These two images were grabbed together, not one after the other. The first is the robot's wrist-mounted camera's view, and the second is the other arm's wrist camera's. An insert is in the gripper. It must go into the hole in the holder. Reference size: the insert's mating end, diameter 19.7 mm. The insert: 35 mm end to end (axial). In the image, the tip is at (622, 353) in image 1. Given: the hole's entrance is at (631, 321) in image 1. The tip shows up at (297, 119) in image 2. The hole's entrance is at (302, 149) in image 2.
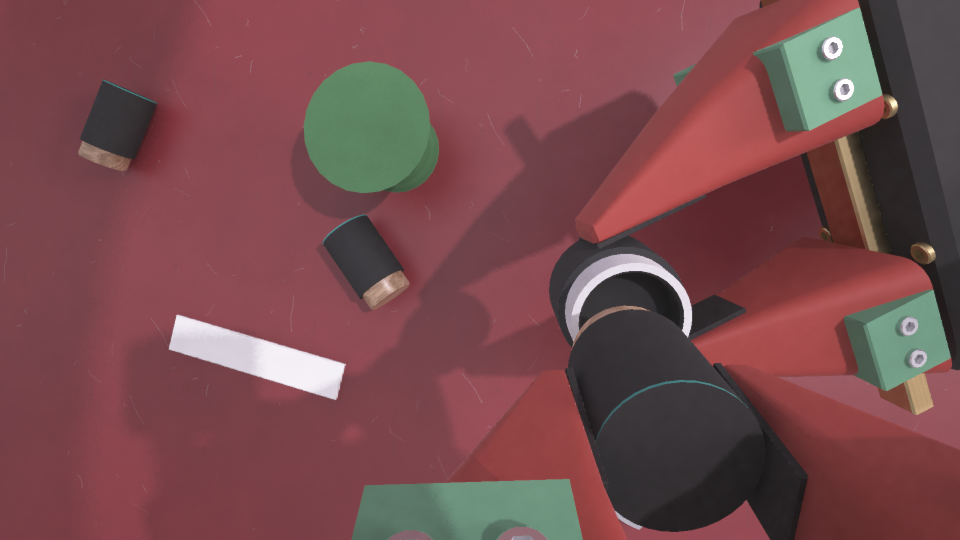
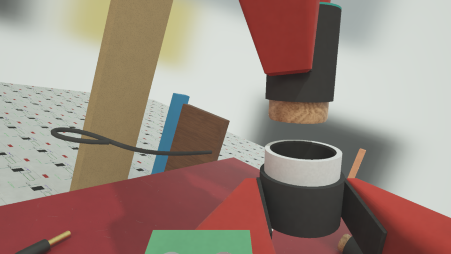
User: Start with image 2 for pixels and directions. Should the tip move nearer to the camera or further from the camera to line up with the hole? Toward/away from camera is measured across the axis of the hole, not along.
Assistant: Nearer
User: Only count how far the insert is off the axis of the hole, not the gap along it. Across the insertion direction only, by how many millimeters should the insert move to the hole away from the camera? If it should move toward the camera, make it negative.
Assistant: -4.3 mm
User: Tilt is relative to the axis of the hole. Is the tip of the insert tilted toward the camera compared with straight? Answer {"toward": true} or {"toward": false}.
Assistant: {"toward": true}
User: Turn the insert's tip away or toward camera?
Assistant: away
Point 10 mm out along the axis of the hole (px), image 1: (645, 340)
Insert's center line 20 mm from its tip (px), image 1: (649, 404)
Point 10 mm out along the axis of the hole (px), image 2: (304, 119)
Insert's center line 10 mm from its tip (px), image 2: (298, 89)
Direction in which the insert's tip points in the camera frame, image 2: [-0.02, 0.98, 0.18]
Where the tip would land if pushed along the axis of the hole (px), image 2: (295, 145)
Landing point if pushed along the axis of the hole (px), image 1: (611, 335)
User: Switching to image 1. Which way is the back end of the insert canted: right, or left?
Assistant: It's canted left.
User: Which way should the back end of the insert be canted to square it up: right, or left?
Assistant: It should be canted right.
